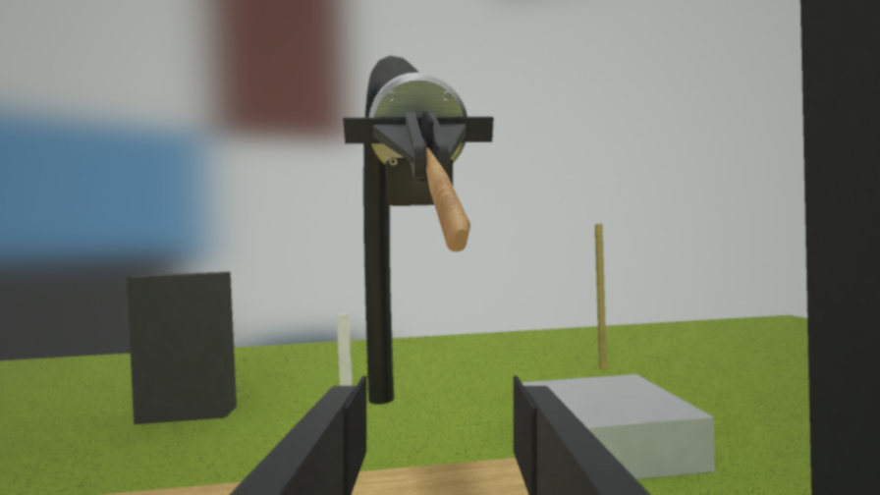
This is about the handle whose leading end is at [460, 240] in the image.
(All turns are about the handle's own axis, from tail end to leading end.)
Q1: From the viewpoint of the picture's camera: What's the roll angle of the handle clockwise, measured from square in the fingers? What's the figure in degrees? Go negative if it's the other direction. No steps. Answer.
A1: 9.9
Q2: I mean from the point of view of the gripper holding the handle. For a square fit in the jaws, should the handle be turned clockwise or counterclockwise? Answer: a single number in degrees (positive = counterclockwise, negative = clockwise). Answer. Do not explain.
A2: -9.9
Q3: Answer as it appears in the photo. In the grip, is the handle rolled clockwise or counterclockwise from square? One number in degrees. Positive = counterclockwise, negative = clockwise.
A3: -9.9
